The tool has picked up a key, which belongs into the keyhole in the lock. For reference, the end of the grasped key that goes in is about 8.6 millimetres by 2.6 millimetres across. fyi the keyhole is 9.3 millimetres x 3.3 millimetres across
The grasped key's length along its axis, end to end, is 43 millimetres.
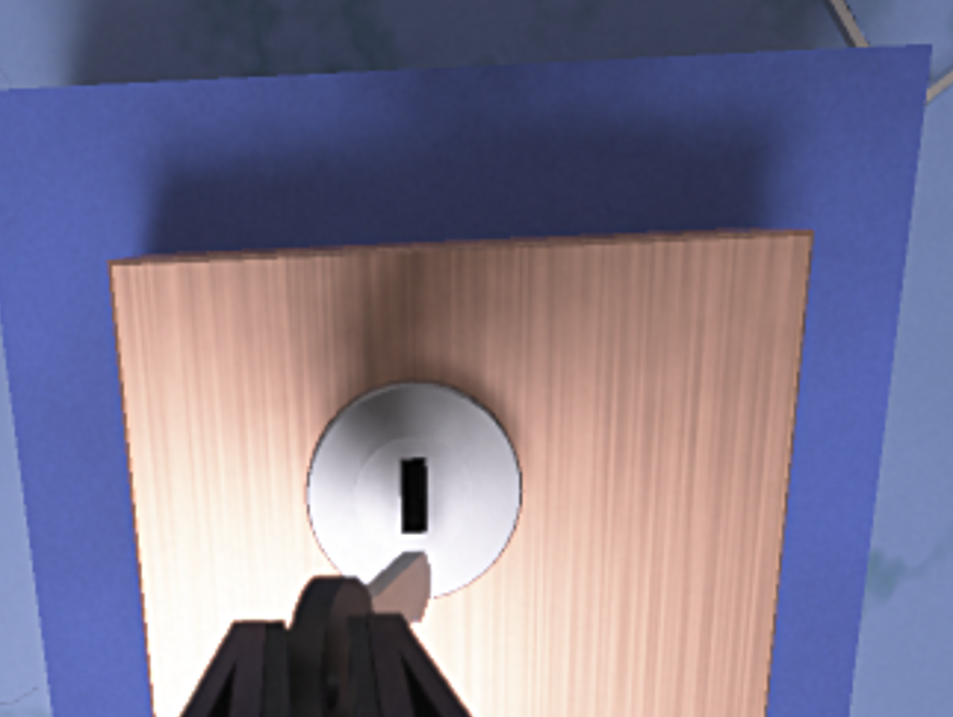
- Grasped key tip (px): [421, 579]
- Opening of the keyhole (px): [413, 496]
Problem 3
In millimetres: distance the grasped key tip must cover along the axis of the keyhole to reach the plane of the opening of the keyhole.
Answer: Hard to tell when looking along the axis: roughly 3 to 20 mm. A look from the side would settle it.
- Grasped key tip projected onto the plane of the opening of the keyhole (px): [418, 560]
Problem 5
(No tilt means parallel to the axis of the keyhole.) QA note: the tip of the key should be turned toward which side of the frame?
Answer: Left
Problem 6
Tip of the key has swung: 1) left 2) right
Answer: 2
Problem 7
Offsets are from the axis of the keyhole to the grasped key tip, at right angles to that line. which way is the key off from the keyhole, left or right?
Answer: right
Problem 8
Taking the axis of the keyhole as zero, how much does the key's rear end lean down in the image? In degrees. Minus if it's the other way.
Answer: 1
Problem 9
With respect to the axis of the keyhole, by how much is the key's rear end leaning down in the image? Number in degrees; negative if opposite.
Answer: 1
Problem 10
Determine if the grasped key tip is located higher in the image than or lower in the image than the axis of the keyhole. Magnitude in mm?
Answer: Lower, 8.0 mm
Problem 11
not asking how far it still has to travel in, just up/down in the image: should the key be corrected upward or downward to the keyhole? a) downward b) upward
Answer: b
